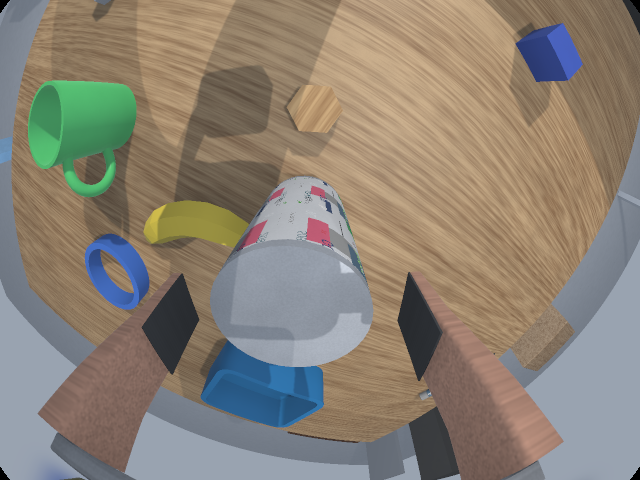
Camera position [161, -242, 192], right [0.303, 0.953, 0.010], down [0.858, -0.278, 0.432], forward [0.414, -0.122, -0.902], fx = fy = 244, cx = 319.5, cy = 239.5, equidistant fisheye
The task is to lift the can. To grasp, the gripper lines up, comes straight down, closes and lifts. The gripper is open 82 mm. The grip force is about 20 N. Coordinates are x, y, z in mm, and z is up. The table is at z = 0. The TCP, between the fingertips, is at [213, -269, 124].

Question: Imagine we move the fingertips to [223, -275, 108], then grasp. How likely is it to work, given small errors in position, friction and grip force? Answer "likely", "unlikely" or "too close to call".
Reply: likely

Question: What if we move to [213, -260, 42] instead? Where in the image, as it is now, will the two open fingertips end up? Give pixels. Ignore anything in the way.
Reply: [253, 218] and [376, 216]

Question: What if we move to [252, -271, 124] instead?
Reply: [233, 359] and [404, 356]
